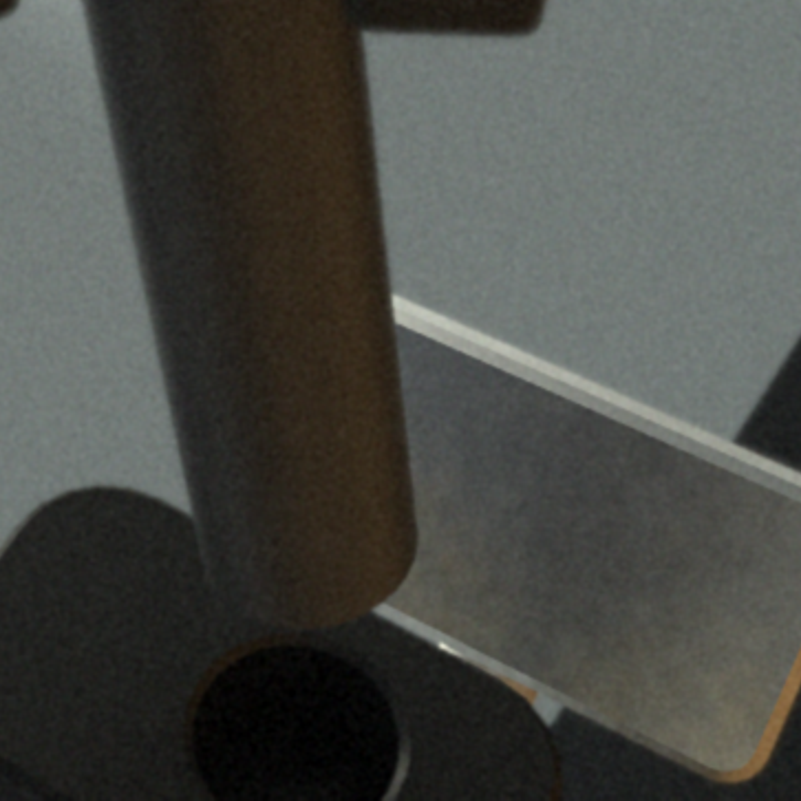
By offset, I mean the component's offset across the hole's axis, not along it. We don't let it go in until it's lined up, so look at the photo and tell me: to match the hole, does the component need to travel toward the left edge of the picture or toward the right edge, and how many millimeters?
Toward the right edge, 1 mm
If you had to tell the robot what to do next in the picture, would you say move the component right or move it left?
I'd say move it right.
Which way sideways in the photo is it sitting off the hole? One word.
left
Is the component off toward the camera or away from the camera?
away from the camera
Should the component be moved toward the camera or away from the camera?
toward the camera
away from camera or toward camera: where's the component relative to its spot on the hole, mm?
away from camera, 5 mm
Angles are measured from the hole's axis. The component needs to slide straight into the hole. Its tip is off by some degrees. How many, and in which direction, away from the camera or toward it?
8 degrees, toward the camera.
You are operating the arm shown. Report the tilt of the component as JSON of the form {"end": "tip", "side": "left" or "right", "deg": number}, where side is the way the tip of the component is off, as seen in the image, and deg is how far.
{"end": "tip", "side": "right", "deg": 11}
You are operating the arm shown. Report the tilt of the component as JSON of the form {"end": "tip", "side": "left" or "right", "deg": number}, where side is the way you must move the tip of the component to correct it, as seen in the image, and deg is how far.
{"end": "tip", "side": "left", "deg": 11}
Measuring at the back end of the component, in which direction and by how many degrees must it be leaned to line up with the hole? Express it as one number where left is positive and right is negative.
-11°
